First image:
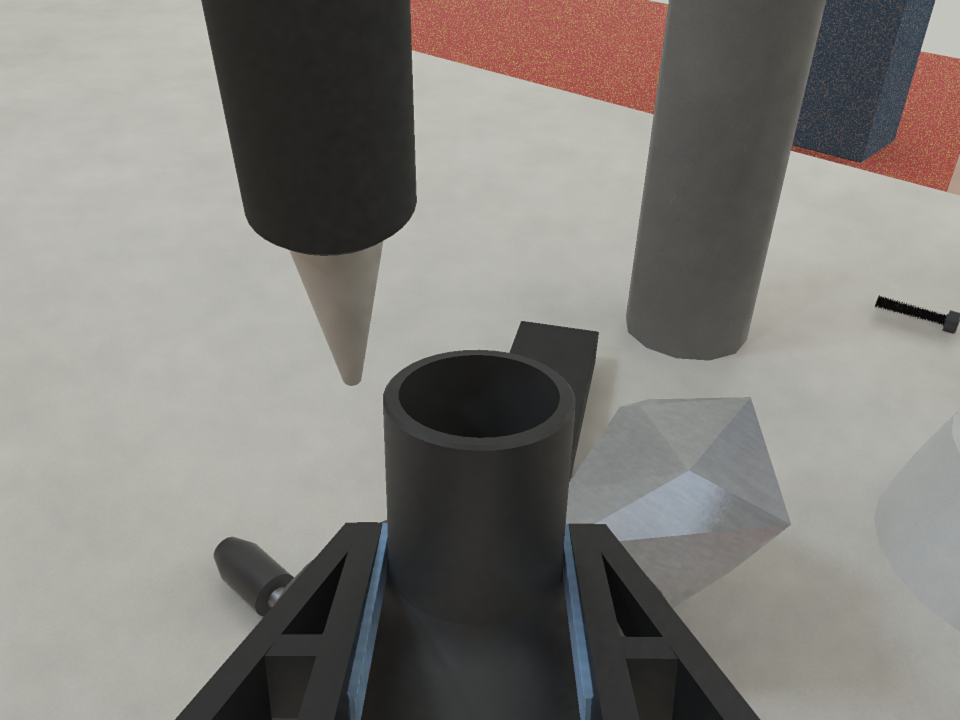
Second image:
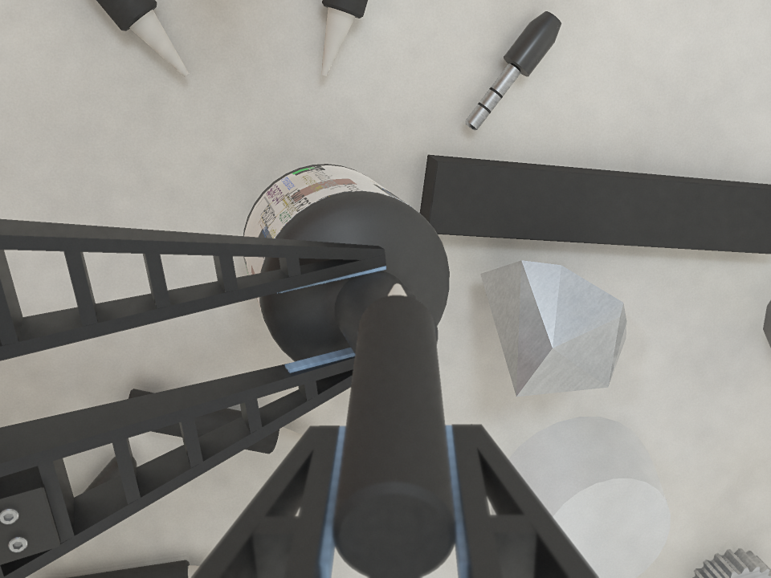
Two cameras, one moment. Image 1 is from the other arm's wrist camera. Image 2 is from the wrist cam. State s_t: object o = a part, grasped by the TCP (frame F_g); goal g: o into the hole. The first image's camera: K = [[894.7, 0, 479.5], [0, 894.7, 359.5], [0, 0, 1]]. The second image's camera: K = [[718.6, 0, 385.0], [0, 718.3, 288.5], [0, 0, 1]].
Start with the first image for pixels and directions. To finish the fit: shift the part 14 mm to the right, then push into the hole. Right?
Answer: No. Swing the part's rear end 17 degrees away from the viewer, pivoting on its tip. Then make that move, and guide it straight in.
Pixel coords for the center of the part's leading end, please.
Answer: (352, 379)
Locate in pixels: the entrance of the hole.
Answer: (479, 393)
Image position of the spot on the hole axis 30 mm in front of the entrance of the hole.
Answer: (485, 129)
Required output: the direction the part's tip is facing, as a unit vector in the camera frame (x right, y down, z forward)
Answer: [-0.02, 0.69, 0.72]
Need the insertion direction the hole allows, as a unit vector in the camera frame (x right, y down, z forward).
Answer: [-0.02, 0.88, 0.48]
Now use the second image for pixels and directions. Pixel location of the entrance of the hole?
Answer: (397, 340)
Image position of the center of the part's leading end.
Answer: (397, 287)
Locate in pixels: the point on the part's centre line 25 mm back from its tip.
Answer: (396, 330)
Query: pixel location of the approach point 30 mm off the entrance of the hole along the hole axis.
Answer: (439, 394)
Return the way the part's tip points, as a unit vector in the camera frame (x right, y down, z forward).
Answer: [0.02, -0.36, 0.93]
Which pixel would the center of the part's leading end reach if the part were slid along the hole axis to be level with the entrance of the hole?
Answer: (396, 286)
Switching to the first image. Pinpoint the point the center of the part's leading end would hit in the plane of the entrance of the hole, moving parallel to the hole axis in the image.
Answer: (352, 386)
